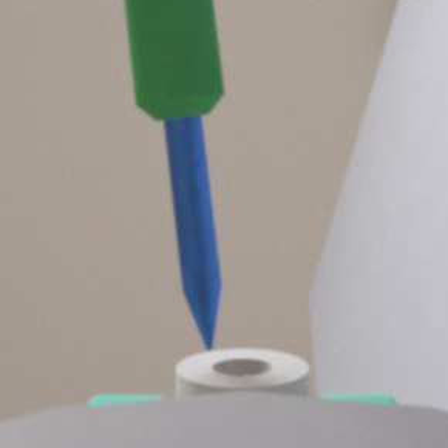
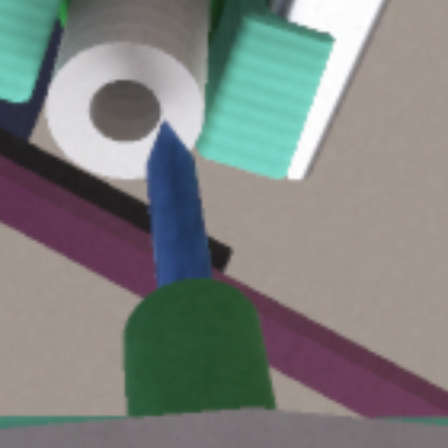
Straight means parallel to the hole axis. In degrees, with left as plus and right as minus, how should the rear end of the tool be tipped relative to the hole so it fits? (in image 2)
+8°
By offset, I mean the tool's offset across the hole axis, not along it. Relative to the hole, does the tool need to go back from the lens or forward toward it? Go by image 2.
Back from the lens, 1 mm.
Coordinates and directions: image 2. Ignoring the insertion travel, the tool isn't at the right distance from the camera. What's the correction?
Move it farther from the camera.
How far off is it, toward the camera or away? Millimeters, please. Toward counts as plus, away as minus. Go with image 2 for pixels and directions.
+1 mm
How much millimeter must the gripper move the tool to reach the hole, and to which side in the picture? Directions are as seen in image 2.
4 mm to the left
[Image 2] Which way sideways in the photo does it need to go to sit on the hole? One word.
left
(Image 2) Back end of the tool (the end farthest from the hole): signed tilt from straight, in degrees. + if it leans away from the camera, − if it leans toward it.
-2°
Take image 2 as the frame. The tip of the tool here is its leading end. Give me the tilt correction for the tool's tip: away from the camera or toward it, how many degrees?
Toward the camera, 2°
